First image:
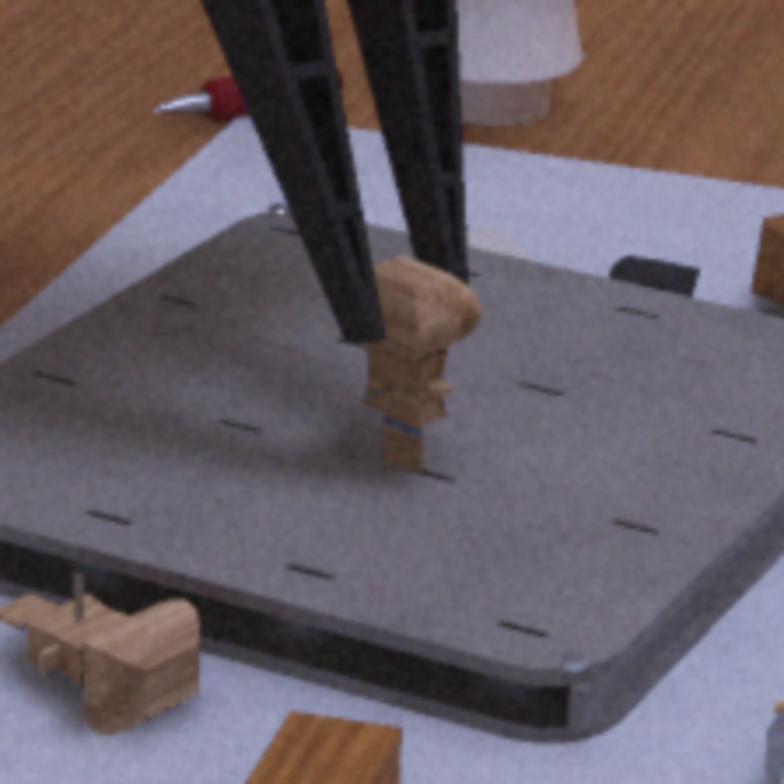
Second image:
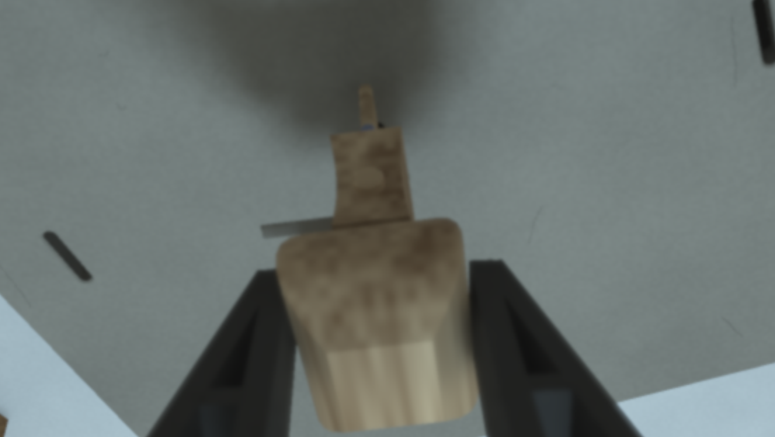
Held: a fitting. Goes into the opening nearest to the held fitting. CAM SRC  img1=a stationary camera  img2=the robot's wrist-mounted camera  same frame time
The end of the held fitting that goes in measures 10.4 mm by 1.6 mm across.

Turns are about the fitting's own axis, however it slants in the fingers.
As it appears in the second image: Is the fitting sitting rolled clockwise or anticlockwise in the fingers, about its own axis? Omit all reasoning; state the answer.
anticlockwise
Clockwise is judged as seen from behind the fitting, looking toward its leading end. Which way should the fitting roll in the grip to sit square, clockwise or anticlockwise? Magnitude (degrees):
5° clockwise
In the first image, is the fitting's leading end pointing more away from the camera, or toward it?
away
